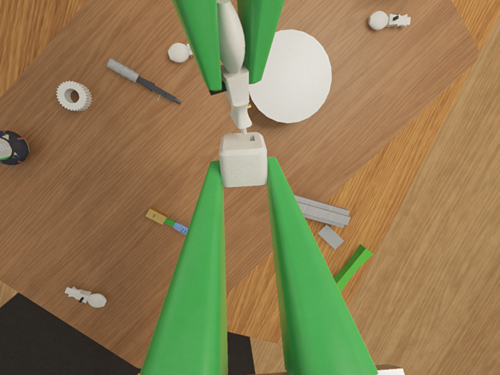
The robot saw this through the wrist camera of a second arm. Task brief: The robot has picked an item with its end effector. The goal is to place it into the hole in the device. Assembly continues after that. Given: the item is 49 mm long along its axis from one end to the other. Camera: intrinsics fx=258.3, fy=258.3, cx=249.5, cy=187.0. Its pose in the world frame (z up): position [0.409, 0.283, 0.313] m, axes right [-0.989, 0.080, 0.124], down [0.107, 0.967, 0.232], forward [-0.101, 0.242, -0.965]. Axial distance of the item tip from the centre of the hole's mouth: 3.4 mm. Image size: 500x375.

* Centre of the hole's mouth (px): [251, 138]
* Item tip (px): [242, 130]
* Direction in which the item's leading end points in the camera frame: [0.10, 0.64, 0.76]
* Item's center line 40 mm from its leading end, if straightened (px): [236, 25]
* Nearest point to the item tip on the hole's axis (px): [251, 130]
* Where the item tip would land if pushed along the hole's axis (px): [242, 137]

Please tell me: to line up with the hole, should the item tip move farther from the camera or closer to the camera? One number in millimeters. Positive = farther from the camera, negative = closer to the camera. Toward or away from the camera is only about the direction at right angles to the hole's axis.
-1.4

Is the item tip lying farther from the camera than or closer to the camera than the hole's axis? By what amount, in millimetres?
Farther, 1.4 mm

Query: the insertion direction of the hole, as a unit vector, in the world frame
[0.00, 0.97, -0.26]

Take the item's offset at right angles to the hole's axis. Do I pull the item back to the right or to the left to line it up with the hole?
right

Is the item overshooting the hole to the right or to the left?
left

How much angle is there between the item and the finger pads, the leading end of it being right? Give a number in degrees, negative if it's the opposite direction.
6

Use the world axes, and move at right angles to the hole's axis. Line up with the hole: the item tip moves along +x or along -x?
-x

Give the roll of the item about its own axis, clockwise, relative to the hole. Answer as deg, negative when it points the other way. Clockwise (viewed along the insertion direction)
-17

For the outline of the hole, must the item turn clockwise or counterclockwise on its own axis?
Clockwise

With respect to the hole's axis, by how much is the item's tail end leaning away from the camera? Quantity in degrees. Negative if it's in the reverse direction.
-21

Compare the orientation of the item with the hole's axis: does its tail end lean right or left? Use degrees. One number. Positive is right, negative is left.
-4

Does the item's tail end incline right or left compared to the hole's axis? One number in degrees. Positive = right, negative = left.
-4

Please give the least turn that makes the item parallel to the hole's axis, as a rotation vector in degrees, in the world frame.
[21, -2, -6]
